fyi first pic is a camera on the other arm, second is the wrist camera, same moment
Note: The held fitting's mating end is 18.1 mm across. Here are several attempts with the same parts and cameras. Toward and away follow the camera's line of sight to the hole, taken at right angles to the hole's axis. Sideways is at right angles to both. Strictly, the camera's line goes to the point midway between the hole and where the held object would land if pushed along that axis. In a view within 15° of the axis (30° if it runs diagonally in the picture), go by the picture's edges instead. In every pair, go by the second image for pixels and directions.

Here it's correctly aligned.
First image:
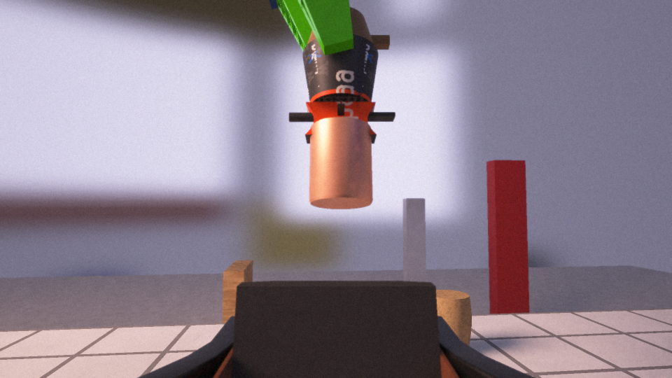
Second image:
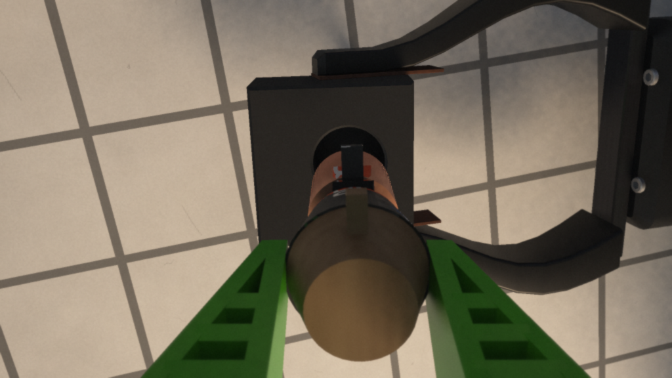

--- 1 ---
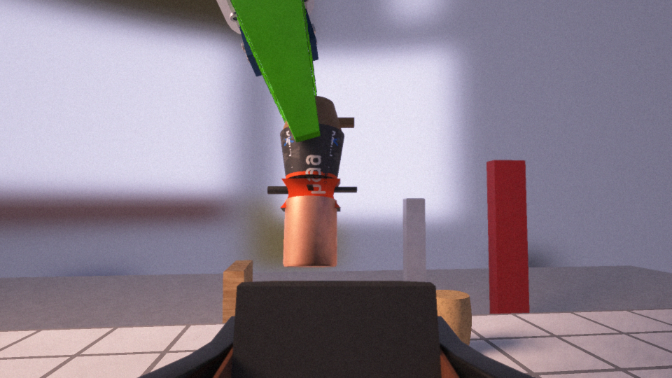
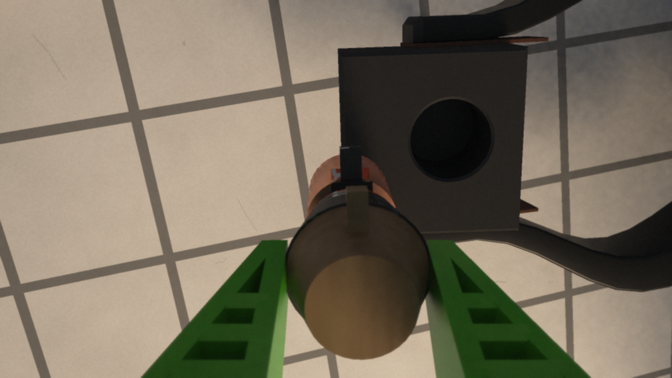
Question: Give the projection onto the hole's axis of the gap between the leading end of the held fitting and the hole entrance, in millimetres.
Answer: 5

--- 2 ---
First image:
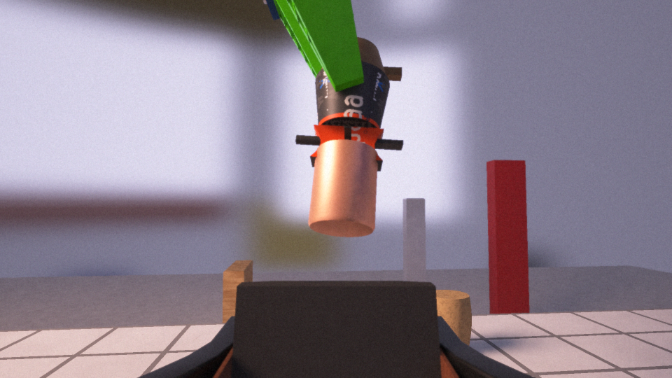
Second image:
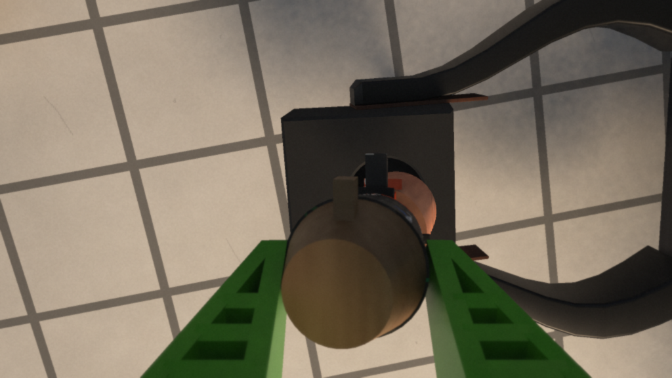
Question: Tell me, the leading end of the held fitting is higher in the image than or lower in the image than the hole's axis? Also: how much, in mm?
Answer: 0 mm
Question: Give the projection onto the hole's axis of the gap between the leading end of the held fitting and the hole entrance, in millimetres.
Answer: 14

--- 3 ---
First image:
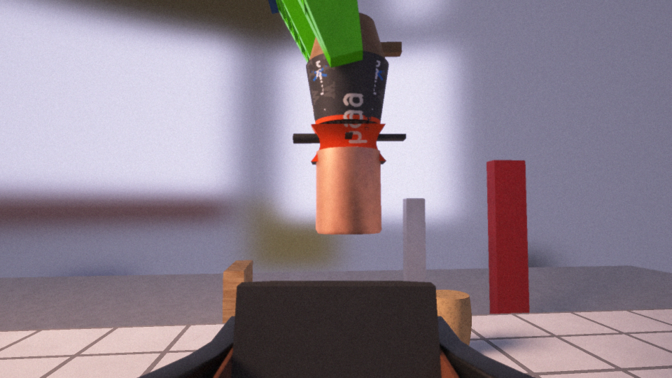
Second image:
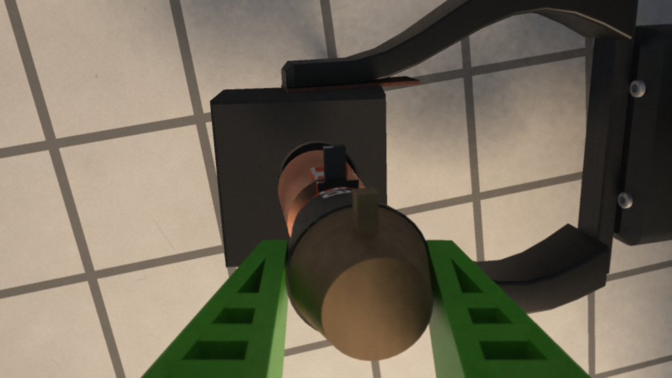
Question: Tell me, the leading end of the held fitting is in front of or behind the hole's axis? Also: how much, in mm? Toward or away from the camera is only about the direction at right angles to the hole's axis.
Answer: 2 mm in front
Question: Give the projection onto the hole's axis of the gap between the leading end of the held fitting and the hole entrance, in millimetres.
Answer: 13

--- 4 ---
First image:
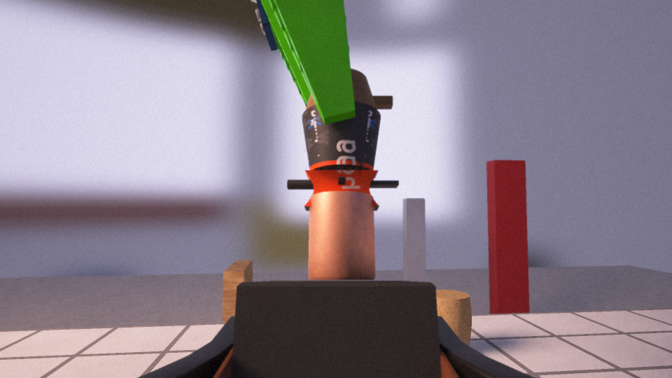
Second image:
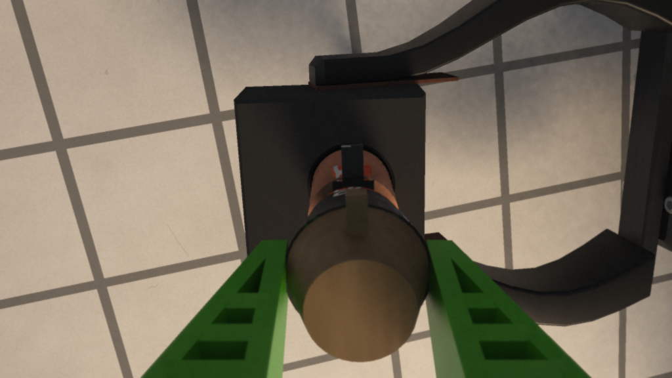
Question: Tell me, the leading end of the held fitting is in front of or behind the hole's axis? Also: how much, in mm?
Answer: 0 mm
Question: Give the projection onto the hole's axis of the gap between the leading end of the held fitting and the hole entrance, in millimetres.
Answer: 0

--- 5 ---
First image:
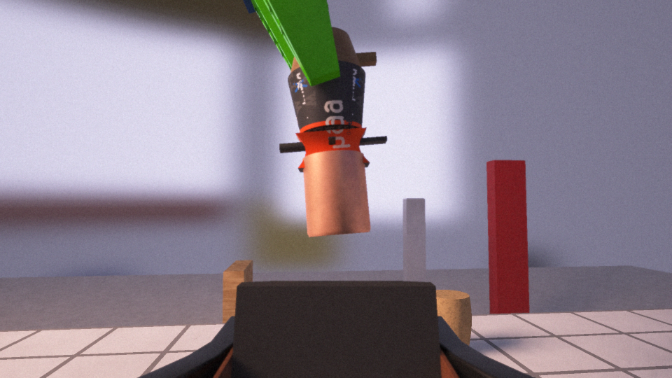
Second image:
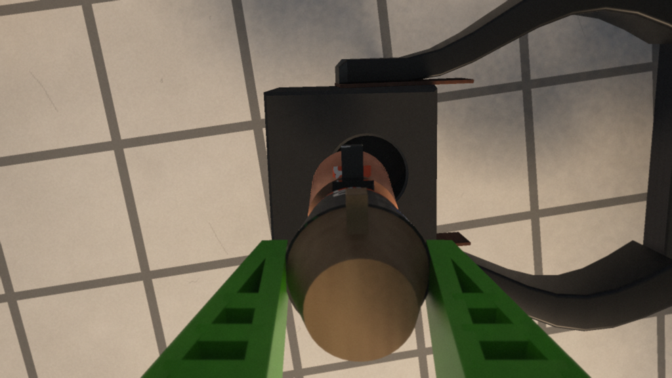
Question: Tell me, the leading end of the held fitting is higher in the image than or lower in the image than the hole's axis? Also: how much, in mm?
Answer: 1 mm lower
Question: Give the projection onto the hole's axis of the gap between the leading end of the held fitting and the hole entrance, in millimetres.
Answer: 13
